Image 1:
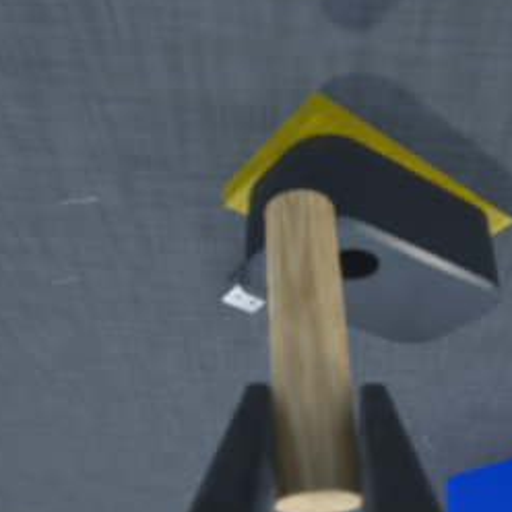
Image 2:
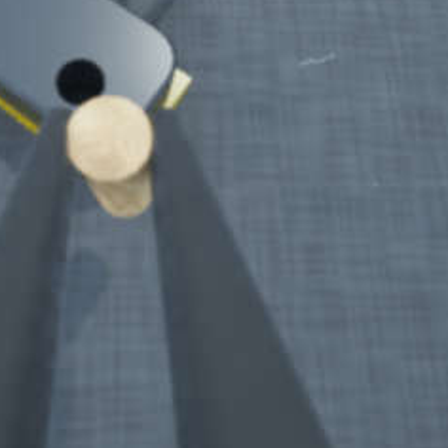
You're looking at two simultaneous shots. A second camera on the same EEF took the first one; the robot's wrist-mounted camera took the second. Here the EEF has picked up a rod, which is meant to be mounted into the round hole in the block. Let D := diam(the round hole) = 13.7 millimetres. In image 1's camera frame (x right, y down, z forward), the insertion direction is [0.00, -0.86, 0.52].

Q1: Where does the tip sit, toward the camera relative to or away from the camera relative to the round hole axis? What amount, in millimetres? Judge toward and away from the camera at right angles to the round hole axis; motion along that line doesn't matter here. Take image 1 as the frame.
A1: Toward, 30 mm
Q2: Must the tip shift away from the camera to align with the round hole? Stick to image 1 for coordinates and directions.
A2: Yes
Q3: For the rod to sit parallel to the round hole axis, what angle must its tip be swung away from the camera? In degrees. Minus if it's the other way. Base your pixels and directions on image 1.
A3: -1
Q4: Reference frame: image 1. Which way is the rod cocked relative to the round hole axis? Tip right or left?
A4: Left
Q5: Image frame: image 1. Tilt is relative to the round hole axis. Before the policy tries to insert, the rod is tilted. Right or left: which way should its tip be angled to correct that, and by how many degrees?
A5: Right, 4 degrees
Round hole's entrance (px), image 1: (351, 265)
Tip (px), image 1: (299, 212)
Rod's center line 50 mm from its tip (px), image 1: (316, 464)
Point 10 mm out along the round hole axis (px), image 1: (352, 301)
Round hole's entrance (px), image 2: (80, 82)
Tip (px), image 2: (125, 188)
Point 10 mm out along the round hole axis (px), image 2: (78, 69)
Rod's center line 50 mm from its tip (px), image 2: (111, 145)
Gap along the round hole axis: 7 mm
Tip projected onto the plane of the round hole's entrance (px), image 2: (124, 193)
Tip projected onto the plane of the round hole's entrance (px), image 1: (299, 185)
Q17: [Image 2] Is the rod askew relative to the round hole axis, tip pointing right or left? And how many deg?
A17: Right, 4 deg
